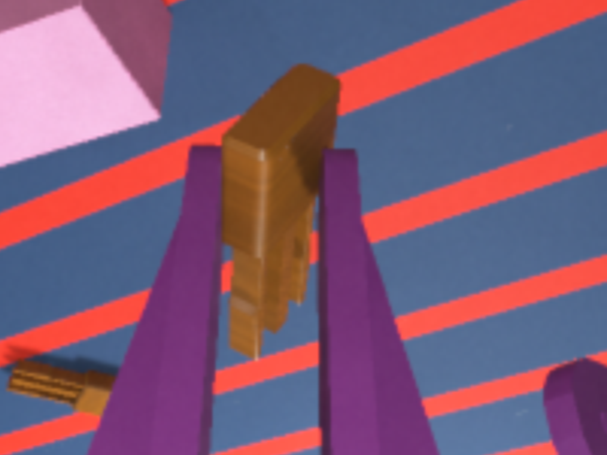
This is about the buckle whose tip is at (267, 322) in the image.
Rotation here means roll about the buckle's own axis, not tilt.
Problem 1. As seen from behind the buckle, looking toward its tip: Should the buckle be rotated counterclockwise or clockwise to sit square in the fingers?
counterclockwise
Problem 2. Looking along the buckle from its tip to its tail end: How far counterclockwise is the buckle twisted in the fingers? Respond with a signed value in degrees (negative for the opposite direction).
30
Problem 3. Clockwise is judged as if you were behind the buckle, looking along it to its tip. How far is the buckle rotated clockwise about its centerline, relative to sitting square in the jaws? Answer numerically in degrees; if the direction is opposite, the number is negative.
30
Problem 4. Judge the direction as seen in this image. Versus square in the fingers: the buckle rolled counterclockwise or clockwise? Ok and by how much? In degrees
30 degrees clockwise
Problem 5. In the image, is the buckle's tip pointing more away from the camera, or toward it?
away
